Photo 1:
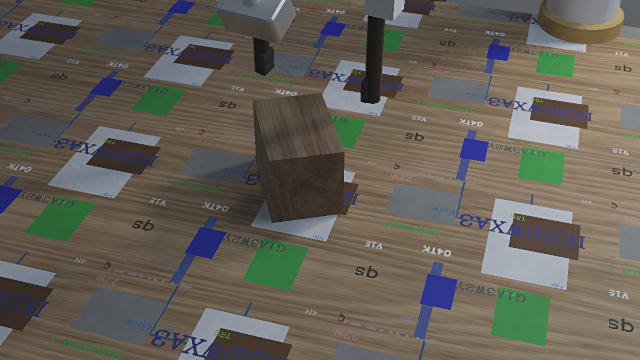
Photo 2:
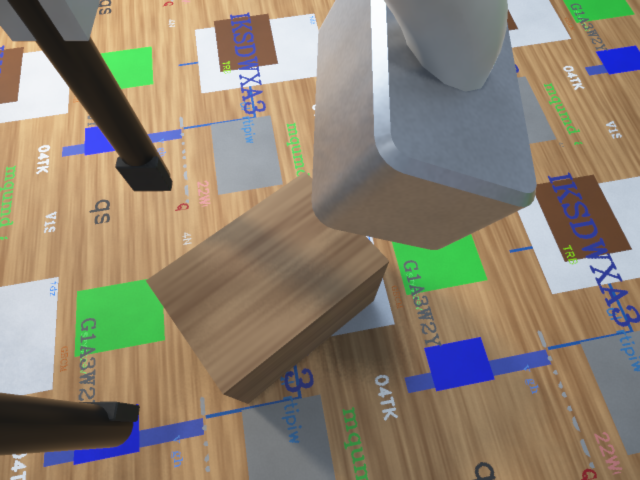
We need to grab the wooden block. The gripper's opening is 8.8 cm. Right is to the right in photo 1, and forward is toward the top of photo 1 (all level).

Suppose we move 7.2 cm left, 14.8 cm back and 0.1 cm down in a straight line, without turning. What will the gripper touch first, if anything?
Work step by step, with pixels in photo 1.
Path of the gripper's tip: (316, 84) to (211, 197)
Height above the table: 6.8 cm to 6.7 cm
Nothing is in the way.
Answer: Nothing
